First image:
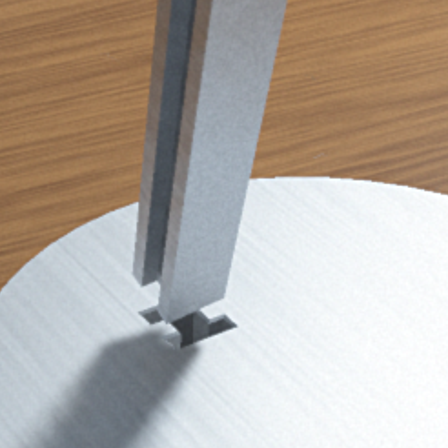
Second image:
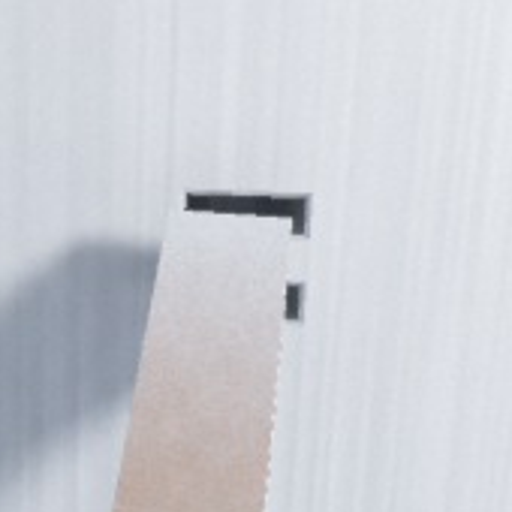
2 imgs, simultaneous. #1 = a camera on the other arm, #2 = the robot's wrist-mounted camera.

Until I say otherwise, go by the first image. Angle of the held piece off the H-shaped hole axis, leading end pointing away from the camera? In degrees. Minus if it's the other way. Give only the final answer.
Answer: 18
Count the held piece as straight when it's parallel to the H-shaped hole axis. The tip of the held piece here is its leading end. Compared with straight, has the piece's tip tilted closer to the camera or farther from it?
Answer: Farther from the camera.
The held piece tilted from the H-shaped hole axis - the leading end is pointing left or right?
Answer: Left
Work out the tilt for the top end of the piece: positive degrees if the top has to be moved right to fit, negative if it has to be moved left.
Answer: -5°
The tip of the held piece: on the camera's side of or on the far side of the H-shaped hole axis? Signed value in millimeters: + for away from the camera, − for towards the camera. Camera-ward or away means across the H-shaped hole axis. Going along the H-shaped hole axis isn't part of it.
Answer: 0
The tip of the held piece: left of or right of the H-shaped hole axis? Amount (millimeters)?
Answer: 2 mm left
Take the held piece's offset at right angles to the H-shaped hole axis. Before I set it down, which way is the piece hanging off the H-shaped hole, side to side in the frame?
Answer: Left
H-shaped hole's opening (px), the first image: (187, 319)
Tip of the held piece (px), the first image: (177, 289)
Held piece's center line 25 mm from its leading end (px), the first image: (193, 184)
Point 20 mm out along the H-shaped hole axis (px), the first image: (190, 215)
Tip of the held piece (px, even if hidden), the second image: (228, 266)
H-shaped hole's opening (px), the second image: (242, 259)
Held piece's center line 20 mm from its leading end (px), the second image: (212, 380)
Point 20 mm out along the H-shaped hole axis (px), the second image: (254, 304)
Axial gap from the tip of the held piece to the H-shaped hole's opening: 6 mm
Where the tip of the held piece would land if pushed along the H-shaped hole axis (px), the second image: (225, 252)
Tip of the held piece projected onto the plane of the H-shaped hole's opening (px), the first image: (177, 321)
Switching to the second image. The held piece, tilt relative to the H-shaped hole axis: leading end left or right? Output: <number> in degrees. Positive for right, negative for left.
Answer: 6
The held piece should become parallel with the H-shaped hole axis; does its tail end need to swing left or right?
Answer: Right
